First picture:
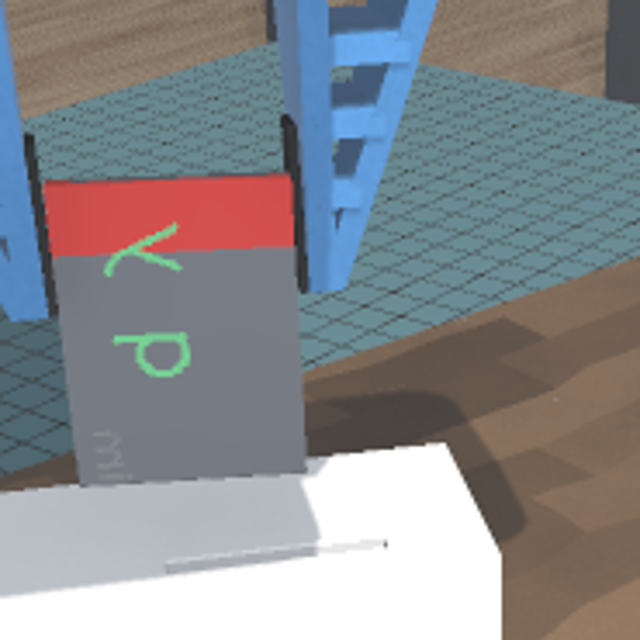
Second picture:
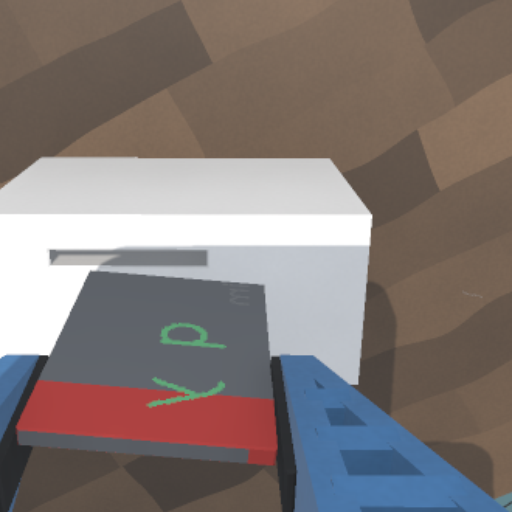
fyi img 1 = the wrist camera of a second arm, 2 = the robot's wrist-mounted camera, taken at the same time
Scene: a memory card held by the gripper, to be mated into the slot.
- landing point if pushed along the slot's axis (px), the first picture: (203, 565)
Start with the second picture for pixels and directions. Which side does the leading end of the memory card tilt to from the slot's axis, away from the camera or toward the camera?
toward
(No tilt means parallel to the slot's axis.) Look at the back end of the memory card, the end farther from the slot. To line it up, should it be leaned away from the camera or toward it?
Toward it
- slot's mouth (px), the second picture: (127, 258)
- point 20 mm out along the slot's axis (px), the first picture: (265, 389)
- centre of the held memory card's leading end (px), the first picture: (194, 477)
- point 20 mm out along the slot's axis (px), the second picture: (105, 316)
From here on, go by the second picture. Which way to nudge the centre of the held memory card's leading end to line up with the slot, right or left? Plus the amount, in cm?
0.78 cm left
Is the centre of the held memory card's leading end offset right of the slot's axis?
yes
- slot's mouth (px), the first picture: (278, 553)
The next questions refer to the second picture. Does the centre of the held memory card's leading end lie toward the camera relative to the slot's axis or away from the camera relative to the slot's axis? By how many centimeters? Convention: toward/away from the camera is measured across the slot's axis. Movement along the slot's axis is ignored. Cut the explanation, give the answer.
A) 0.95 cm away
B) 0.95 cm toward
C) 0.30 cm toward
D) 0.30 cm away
C
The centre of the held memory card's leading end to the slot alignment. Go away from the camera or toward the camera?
away
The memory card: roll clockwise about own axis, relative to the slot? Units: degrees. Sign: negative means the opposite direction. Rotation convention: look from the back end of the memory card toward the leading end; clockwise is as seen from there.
5
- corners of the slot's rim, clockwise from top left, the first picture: (166, 561), (384, 535), (388, 545), (168, 573)
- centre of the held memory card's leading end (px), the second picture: (176, 283)
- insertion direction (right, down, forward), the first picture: [0.00, 0.85, 0.53]
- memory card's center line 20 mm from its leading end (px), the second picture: (160, 369)
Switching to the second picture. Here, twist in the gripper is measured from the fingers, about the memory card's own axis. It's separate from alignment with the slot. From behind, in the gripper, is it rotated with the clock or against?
with
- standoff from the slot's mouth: 1.10 cm
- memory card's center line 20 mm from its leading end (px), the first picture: (178, 295)
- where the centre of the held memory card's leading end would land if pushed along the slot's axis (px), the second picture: (181, 255)
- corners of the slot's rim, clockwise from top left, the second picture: (48, 250), (206, 251), (206, 266), (50, 266)
